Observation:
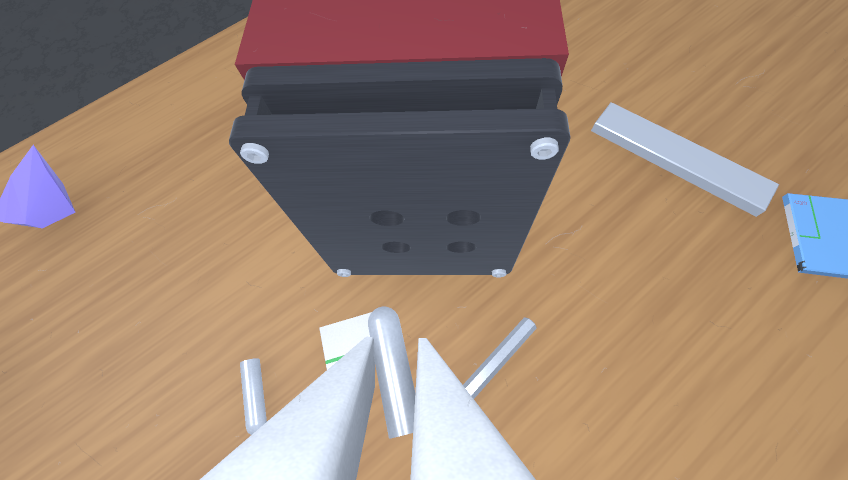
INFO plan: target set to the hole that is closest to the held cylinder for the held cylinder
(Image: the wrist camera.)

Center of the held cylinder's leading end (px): [380, 307]
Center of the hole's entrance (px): [386, 218]
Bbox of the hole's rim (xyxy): [369, 210, 404, 226]
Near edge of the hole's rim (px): [387, 210]
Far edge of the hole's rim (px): [386, 225]
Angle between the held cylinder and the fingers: 51 deg
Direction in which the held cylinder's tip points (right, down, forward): [-0.24, -0.89, 0.39]
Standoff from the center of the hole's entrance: 28.7 mm
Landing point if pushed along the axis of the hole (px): [386, 217]

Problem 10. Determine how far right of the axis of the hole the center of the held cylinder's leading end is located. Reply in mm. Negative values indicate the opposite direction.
-0.1

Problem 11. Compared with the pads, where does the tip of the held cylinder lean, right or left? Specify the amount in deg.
15 deg left

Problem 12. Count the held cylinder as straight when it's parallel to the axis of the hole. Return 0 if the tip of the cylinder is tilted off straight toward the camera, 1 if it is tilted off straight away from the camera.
1

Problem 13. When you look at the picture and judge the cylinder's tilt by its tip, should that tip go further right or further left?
The tip should go further right.

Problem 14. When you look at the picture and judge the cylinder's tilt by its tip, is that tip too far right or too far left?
The tip is too far left.
